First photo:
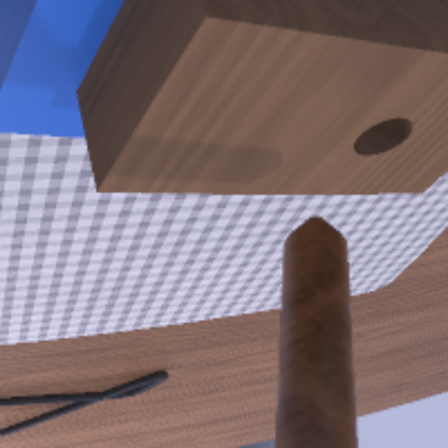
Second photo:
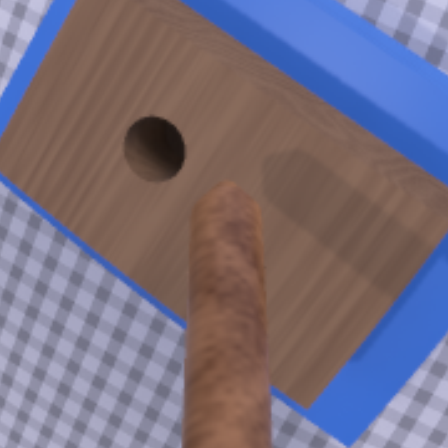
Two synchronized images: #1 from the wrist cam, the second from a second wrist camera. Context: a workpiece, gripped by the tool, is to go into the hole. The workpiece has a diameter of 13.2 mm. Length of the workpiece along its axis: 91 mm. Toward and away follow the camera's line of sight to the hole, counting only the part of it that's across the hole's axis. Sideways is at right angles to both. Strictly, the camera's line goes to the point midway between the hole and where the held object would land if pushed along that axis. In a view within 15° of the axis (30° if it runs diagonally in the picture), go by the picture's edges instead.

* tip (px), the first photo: (315, 224)
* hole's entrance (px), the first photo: (383, 137)
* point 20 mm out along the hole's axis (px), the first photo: (417, 211)
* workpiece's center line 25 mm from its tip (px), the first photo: (315, 307)
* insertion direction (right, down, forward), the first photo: [-0.32, -0.77, 0.55]
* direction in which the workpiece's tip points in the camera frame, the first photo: [0.00, -0.46, 0.89]
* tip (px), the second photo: (226, 189)
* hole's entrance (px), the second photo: (154, 149)
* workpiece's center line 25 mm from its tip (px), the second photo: (226, 282)
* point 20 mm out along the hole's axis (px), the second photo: (114, 166)
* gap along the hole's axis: 17 mm
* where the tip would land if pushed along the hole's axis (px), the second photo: (252, 172)
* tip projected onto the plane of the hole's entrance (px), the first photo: (290, 157)
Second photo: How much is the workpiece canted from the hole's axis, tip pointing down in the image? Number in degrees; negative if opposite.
-32
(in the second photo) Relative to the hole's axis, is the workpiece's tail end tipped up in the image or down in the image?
down
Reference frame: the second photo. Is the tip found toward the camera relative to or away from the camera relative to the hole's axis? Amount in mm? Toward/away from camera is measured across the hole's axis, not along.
18 mm toward
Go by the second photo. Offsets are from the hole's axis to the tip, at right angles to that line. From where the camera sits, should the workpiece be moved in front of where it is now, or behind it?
behind
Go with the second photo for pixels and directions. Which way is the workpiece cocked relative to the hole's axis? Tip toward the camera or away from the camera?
away
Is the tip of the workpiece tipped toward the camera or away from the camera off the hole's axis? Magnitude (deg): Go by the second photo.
2 degrees away
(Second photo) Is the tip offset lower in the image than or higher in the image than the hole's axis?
lower
